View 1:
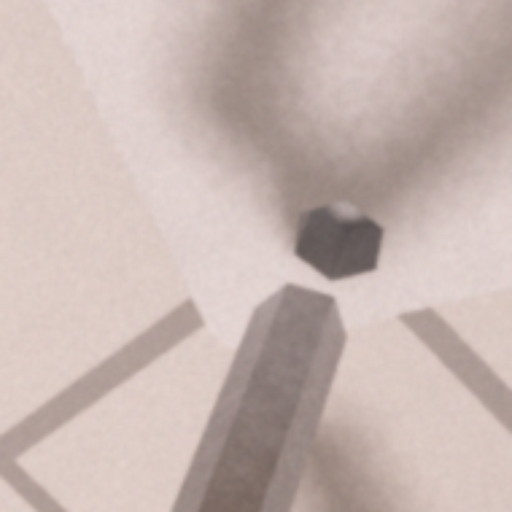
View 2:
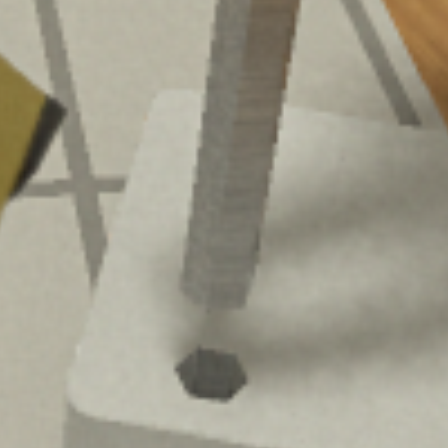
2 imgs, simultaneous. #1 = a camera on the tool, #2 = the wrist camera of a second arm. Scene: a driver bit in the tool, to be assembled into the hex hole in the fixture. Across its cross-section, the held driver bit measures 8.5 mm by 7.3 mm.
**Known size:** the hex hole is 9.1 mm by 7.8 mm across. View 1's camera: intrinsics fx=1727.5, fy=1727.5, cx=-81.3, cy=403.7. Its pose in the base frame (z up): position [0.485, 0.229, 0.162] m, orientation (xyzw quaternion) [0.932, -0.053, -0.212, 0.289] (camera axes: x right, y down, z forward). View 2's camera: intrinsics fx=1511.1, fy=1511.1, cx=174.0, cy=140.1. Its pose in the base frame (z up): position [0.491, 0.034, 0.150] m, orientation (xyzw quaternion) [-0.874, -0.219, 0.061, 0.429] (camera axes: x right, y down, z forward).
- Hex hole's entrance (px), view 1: [338, 241]
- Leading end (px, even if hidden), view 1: [301, 319]
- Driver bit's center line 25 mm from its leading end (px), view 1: [239, 488]
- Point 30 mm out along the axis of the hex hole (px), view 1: [270, 423]
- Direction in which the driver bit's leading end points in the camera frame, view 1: [0.36, -0.56, 0.75]
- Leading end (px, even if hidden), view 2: [216, 290]
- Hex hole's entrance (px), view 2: [211, 374]
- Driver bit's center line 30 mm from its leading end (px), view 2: [248, 74]
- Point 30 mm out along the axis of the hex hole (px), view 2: [238, 180]
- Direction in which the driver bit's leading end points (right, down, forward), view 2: [-0.09, 0.78, 0.62]
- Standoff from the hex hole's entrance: 14 mm
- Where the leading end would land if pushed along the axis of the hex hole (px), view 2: [205, 373]
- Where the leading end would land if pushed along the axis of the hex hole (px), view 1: [330, 244]
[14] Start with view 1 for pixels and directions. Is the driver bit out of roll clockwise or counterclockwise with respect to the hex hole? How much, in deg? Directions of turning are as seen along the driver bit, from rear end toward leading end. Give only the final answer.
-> Counterclockwise, 23 degrees
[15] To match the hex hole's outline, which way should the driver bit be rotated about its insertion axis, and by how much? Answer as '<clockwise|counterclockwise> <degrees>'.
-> clockwise 23
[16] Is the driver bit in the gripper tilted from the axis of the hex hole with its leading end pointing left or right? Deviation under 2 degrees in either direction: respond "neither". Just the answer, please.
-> neither
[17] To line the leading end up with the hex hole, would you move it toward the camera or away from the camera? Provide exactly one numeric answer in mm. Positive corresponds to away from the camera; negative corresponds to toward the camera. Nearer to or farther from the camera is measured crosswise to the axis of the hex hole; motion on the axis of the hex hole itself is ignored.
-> -1
